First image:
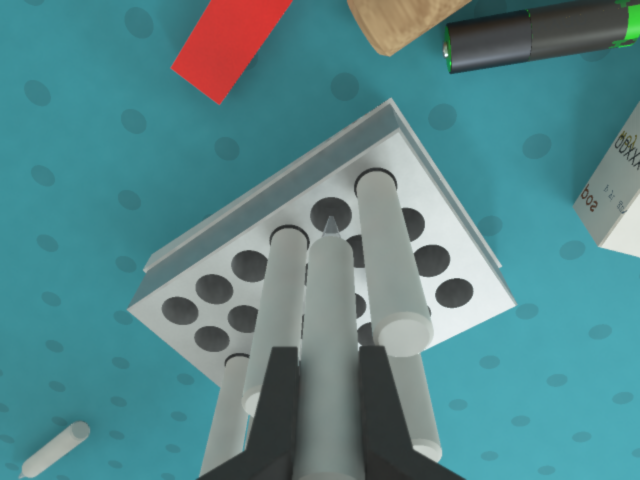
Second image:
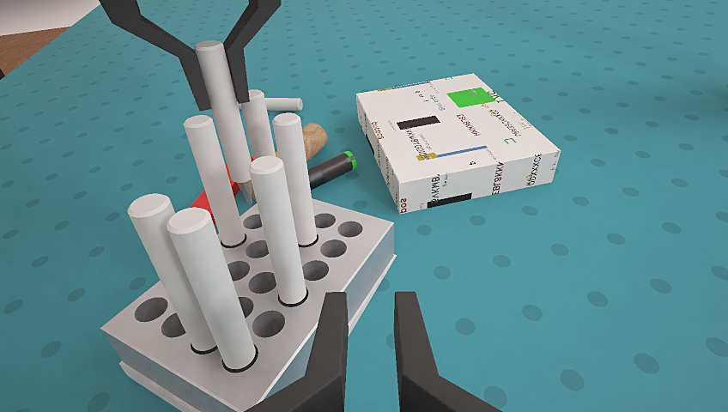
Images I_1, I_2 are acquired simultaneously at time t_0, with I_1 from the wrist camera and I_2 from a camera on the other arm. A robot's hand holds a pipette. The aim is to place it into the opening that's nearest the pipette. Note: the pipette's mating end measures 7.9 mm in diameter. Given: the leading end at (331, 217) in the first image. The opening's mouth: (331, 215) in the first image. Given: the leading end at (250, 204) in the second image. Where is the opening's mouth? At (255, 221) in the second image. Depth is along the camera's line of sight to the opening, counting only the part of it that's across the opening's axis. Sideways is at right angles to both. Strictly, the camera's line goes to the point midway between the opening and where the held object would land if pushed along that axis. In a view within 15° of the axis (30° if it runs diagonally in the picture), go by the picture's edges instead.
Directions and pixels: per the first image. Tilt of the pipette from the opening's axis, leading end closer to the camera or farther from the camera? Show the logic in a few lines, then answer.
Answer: If it were straight, the pipette would be seen about 29° from end-on
It's seen about 31° from end-on
Its rear end leans 31 - 29 = 2° farther from the camera, so its leading end points closer to the camera
Answer: closer
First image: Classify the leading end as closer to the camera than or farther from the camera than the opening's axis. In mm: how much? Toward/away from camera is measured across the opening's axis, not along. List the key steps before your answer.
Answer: The first image: leading end at (331, 217), opening at (331, 215)
The second image: leading end at (250, 204), opening at (255, 221)
Let g be the gap along the axis, d the offset away from the first image's camera, and s the offset to the right in the first image
s ≈ 0.1 mm
In the first image it looks 0.7 mm out along the axis: 0.48 g + 0.88 d = 0.7
In the second image it looks 9.5 mm out along the axis: 0.81 g - 0.58 d + 0.06 s = 9.5
Solving: g = 8.8 mm, d = -4.0 mm
Answer: closer, 4.0 mm
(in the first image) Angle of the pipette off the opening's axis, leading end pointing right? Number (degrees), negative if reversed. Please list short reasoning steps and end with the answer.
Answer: Leading end at (331, 217)
50 mm back along its center line: (330, 338)
If it were straight, that would be at (332, 332)
The difference has a component of 2.5 px left
At about 4.68 px/mm, that's 2.5 / 4.68 = 0.5 mm
Its rear end leans asin(0.5 / 50) = 1° that way, so its leading end points right
Answer: 1
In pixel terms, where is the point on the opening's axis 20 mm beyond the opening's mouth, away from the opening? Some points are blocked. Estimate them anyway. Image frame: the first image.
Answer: (331, 249)
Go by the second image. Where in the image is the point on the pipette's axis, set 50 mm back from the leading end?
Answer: (228, 120)
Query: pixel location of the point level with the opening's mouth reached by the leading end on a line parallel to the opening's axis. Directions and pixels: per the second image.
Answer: (253, 217)
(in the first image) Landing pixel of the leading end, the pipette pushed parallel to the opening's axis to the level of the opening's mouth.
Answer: (331, 204)
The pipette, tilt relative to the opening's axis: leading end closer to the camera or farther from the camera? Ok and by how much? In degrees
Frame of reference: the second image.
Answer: farther, 2 deg
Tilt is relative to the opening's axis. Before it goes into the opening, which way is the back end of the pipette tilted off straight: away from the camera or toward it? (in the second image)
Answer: The back end is tilted 2° toward the camera.
